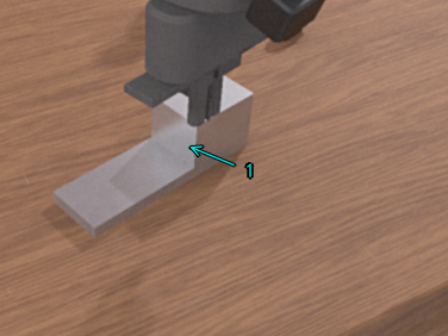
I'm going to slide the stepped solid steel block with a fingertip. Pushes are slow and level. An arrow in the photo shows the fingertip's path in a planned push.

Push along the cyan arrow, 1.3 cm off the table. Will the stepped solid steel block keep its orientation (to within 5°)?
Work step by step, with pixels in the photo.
The push goes from (234, 165) to (191, 147).
In the photo, it goes mostly left.
The center of mass is at (184, 135). Projected to the push's height, it's at (183, 142).
The push's line passes through the center of mass.
Pushing left, through the center of mass, slides it with almost no turn.
Answer: Yes.
